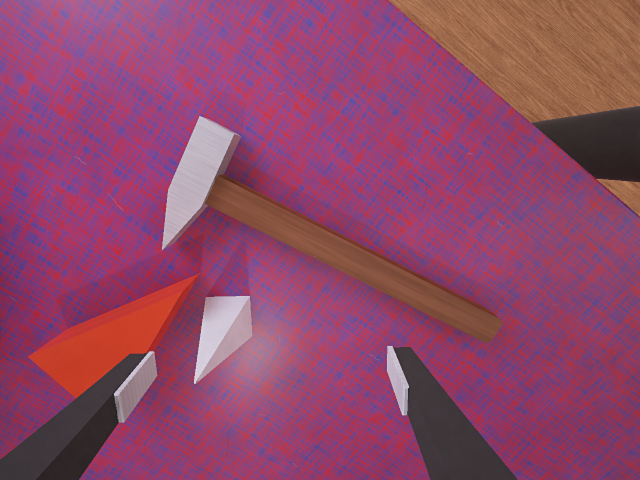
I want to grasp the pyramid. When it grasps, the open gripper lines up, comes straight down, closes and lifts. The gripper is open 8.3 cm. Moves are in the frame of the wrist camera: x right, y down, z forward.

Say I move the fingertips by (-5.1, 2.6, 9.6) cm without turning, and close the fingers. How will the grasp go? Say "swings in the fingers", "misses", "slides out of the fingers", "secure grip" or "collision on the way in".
secure grip

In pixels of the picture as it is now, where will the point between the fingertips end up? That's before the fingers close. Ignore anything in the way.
(210, 351)

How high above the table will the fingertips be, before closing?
6.5 cm
